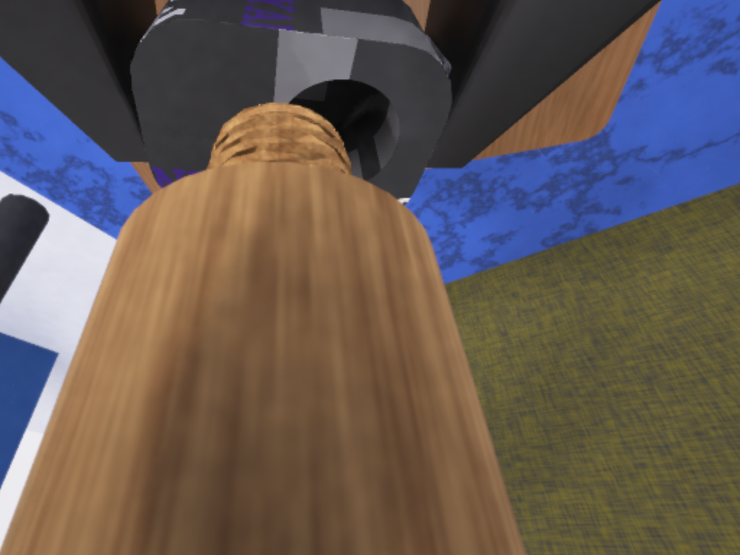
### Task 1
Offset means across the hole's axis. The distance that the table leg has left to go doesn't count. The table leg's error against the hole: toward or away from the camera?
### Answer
Toward

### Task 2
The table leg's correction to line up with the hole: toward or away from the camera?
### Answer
Away

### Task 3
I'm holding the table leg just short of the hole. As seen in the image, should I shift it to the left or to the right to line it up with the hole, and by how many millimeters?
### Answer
To the right, 7.1 mm

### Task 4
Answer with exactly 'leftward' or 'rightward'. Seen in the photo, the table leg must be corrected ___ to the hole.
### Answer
rightward

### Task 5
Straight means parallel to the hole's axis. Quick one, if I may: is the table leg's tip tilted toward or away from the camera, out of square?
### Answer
Away

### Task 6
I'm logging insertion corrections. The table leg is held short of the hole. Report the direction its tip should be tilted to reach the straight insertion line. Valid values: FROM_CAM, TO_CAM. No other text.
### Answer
TO_CAM

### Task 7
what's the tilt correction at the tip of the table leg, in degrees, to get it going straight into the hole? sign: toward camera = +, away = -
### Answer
+2°
